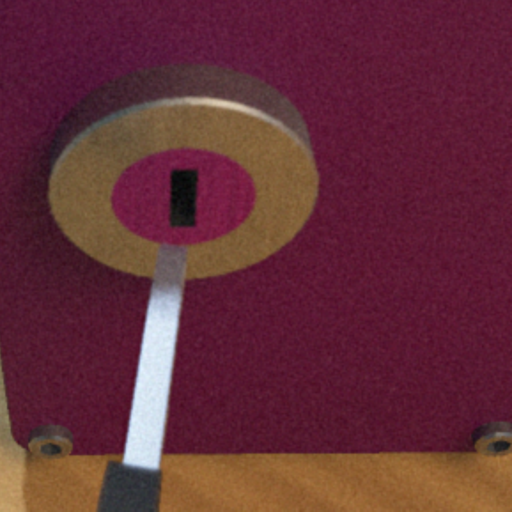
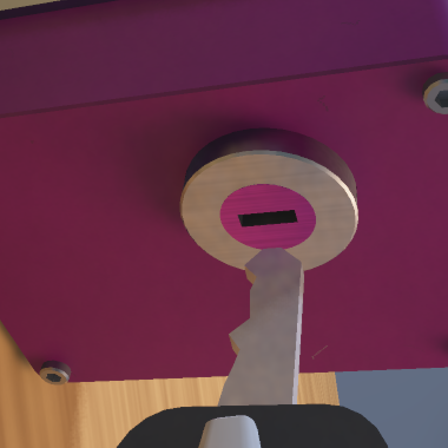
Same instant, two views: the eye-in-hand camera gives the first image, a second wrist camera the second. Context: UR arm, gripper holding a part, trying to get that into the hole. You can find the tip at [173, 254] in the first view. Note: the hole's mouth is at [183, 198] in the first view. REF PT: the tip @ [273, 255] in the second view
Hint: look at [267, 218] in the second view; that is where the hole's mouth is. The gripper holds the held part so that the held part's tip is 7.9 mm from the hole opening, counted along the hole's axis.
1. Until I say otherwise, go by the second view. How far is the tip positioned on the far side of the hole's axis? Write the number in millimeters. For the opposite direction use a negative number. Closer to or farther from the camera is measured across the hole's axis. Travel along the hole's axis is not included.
-1.8

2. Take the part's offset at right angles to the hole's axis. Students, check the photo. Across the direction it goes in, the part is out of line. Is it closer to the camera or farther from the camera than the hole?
Closer
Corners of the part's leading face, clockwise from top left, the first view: [161, 243], [187, 247], [186, 264], [160, 260]
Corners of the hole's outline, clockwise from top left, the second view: [237, 214], [294, 209], [298, 221], [241, 226]
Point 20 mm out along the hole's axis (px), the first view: [199, 388]
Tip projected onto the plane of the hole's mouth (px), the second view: [276, 210]
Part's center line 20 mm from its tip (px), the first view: [142, 470]

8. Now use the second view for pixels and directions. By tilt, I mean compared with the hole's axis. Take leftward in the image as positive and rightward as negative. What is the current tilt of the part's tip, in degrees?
-2°

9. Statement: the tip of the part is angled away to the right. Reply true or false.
true
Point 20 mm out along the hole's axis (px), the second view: [258, 344]

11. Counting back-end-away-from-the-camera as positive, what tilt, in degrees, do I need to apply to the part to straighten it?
10 degrees

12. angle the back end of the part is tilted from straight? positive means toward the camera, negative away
+10°
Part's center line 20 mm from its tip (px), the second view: [258, 381]
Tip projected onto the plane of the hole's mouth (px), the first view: [169, 187]

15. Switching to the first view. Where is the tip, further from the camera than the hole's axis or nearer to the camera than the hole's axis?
Nearer

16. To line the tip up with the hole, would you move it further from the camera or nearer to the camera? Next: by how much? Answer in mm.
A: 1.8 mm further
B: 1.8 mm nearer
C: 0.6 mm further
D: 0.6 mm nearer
A

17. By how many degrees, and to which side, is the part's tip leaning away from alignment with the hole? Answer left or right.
10 degrees, right

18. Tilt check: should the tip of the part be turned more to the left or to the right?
left
